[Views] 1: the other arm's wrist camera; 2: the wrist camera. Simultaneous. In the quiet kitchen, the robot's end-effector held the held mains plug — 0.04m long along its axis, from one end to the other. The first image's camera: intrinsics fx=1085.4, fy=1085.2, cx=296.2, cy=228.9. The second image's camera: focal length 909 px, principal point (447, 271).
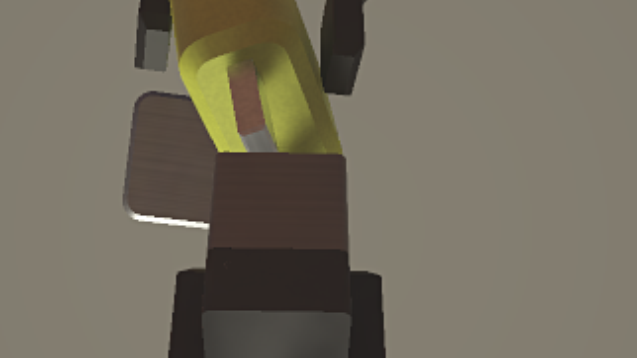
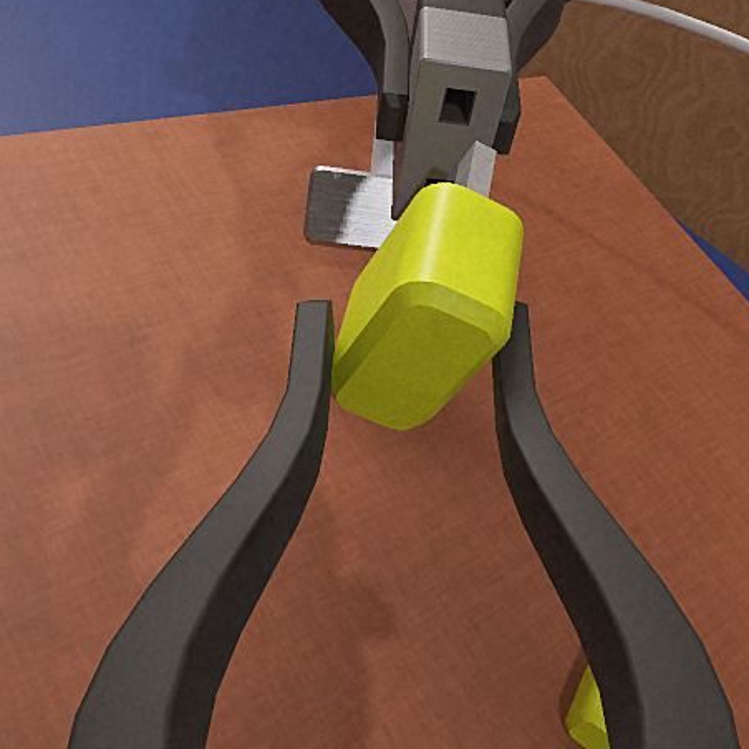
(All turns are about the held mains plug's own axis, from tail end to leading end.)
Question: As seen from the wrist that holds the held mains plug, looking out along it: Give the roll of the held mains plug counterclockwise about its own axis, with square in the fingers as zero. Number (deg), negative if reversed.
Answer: -26

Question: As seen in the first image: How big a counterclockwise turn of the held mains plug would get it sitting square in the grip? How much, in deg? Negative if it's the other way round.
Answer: -26

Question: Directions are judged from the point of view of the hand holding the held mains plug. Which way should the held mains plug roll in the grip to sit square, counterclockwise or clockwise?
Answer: Counterclockwise
